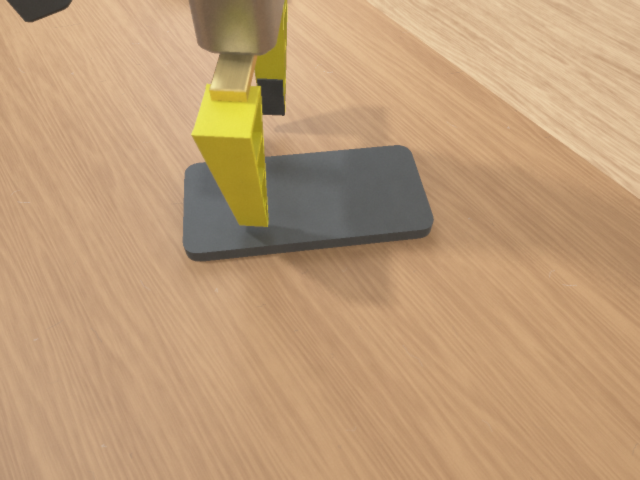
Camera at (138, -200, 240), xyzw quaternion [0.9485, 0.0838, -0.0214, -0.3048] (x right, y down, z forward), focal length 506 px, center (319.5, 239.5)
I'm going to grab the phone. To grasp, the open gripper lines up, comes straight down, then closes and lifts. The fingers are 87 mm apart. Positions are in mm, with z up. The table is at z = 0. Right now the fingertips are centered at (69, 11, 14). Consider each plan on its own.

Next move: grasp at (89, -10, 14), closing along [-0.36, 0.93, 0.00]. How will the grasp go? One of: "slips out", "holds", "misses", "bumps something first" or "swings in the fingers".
misses

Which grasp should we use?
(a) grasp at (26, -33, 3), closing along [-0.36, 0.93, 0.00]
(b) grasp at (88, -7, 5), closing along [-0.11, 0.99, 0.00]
(b)

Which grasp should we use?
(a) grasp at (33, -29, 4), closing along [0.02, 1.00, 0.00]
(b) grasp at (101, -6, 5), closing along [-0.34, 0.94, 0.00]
(b)

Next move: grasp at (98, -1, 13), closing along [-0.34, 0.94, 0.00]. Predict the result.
The fingers miss it, and close on air.
